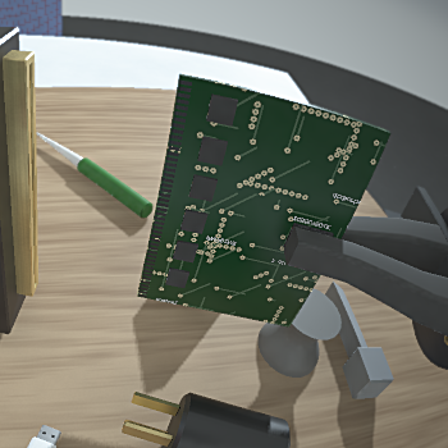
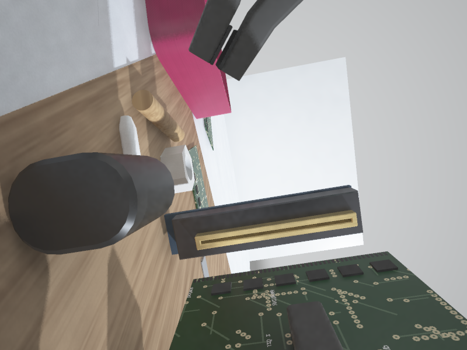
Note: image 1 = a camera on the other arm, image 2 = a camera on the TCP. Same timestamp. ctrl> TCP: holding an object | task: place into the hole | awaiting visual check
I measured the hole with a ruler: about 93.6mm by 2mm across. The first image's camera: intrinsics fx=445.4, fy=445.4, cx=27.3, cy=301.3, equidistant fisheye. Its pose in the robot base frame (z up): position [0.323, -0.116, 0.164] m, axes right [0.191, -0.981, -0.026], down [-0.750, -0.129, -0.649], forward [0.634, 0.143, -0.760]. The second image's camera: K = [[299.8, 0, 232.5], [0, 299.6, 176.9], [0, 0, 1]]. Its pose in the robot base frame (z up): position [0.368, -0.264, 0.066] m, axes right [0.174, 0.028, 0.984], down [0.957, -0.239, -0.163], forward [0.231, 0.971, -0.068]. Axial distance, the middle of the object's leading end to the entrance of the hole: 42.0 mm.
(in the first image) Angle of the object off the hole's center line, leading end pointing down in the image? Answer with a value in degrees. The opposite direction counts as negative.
1
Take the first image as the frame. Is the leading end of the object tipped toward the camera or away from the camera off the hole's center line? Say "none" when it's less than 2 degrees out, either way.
none
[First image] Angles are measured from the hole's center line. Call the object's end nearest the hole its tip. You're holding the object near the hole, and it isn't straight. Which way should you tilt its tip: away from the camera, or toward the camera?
away
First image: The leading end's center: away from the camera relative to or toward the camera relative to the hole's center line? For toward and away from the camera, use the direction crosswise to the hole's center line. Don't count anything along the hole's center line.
away
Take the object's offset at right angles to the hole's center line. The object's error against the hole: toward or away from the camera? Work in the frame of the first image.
Away
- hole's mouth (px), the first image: (33, 193)
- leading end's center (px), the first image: (156, 203)
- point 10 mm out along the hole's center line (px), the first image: (61, 198)
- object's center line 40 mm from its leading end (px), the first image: (267, 227)
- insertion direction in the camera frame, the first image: [-0.95, -0.22, 0.22]
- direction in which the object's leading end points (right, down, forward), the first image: [-0.96, -0.19, 0.20]
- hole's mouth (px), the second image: (274, 231)
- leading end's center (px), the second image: (288, 266)
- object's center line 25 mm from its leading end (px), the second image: (297, 295)
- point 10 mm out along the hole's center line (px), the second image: (276, 237)
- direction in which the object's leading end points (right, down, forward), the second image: [0.04, -0.16, 0.99]
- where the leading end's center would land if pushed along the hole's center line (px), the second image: (279, 238)
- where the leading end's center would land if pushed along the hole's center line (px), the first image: (37, 181)
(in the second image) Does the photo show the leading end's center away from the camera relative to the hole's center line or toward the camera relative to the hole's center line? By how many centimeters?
away, 0.5 cm
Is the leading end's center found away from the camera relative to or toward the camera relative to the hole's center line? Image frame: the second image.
away
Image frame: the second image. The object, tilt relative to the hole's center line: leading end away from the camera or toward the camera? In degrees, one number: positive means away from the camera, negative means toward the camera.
-2
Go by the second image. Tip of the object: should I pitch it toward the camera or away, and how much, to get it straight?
Away, 2°
